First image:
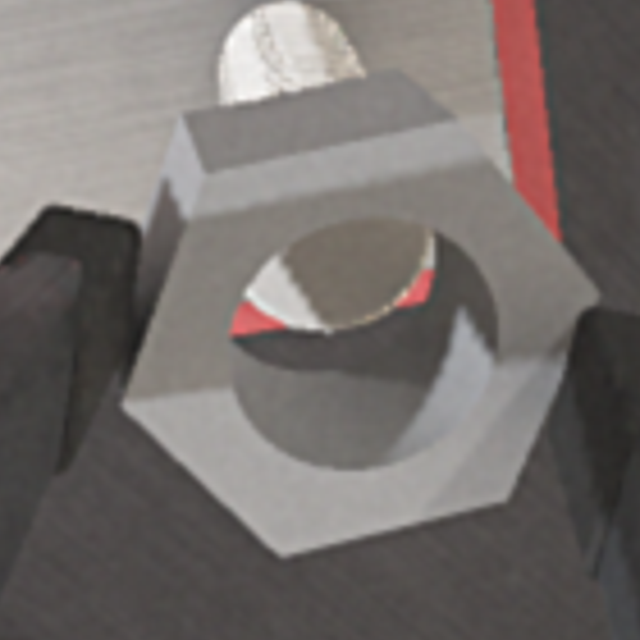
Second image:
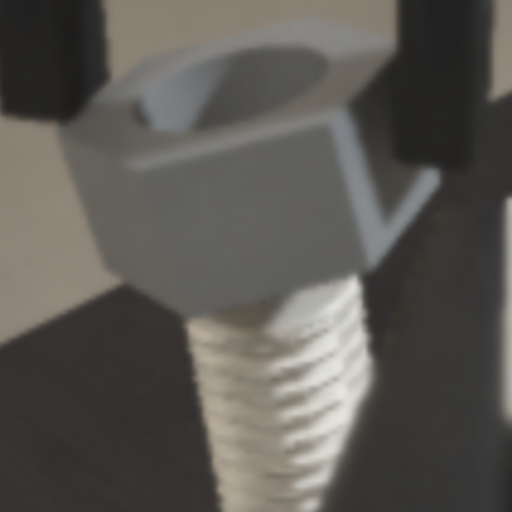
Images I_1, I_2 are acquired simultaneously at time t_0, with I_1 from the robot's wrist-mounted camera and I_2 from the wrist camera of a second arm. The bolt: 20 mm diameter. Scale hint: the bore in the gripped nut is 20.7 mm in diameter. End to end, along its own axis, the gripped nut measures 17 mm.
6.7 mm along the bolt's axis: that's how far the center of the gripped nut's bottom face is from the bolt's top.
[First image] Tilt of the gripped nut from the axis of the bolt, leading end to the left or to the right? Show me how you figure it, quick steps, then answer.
Leading end at [319, 264]
10 mm back along its center line: [345, 310]
If it were straight, that would be at [329, 309]
The difference has a component of 15.0 px to the right
At about 12.57 px/mm, that's 15.0 / 12.57 = 1.2 mm
Its rear end leans asin(1.2 / 10) = 7° that way, so its leading end points to the left
=> left
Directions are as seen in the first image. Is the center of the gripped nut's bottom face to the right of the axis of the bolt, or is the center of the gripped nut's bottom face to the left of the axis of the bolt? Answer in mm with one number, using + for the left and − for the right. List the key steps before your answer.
Leading end at [319, 264], bolt at [329, 235]
Gap along the axis ≈ 6.7 mm
Pushed straight on, it lands at [314, 238]
Its miss has a component of 16.0 px to the left
Scale that way ≈ 10.88 px/mm
Offset = 16.0 / 10.88 = 1.5 mm
=> 1.5
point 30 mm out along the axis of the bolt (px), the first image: [366, 379]
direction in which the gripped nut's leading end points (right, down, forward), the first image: [-0.17, -0.31, 0.94]
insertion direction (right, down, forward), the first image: [-0.04, -0.29, 0.95]
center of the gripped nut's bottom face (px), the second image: [274, 228]
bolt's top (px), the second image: [269, 283]
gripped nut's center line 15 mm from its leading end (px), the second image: [236, 103]
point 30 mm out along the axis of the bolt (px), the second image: [227, 30]
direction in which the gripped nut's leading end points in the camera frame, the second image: [0.18, 0.88, 0.45]
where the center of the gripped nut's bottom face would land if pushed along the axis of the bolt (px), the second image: [283, 280]
